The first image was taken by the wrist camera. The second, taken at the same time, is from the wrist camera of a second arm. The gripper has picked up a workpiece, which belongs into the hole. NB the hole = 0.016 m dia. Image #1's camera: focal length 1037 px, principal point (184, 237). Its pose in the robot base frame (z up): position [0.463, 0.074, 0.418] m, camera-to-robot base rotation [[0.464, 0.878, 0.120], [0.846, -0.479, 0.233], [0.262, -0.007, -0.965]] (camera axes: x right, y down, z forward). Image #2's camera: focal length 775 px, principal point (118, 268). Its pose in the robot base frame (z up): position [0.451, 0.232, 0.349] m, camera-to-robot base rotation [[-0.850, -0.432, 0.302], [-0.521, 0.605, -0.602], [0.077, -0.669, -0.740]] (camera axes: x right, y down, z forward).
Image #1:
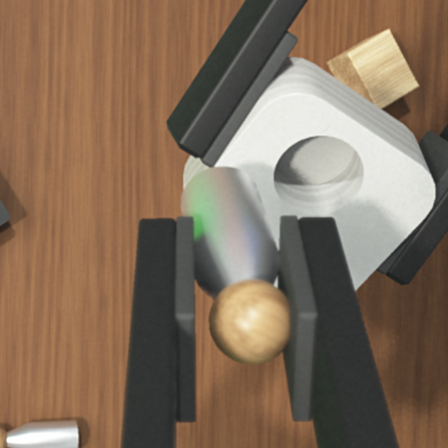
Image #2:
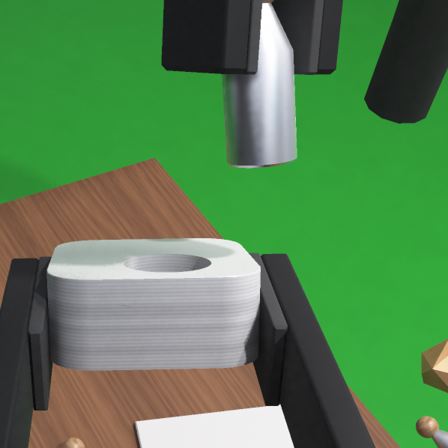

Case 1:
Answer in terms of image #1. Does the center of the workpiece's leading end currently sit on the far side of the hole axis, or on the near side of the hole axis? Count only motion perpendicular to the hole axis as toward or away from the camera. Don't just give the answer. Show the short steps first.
Image #1: leading end at (219, 199), hole at (318, 176)
Image #2: leading end at (261, 162), hole at (166, 262)
Let g be the gap along the axis, d the offset away from image #1's camera, and s the offset to the right in image #1
s ≈ -17.0 mm
In image #1 it looks 0.0 mm out along the axis: 0.5 g + 0.86 d + 0.08 s = 0.0
In image #2 it looks 18.4 mm out along the axis: 0.98 g + 0.14 d - 0.16 s = 18.4
Solving: g = 17.2 mm, d = -8.4 mm
Final answer: Near side

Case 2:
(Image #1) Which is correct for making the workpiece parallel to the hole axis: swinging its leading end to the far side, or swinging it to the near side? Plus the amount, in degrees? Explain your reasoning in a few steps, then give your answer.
If it were straight, the workpiece would be seen about 30° from end-on
It's seen about 31° from end-on
Its tail end leans 31 - 30 = 1° to the far side, so its leading end points to the near side
Final answer: 1° to the far side

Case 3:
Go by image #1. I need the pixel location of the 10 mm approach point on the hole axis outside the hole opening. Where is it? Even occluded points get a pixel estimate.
(325, 204)

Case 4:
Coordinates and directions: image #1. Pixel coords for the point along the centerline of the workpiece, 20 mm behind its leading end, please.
(237, 269)

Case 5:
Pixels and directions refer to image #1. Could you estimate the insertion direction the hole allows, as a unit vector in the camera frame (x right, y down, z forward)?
[0.00, -0.54, 0.84]

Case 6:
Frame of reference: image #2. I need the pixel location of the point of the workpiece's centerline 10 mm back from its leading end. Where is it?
(259, 107)

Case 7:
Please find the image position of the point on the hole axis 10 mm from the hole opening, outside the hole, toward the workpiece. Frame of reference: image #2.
(166, 207)

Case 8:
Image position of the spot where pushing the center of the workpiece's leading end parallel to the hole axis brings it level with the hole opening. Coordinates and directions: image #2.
(259, 254)

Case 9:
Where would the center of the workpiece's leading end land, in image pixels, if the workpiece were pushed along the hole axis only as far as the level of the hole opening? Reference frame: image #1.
(216, 149)

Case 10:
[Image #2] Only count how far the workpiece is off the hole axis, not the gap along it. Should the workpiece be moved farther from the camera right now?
No

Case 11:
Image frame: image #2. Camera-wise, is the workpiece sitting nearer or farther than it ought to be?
farther
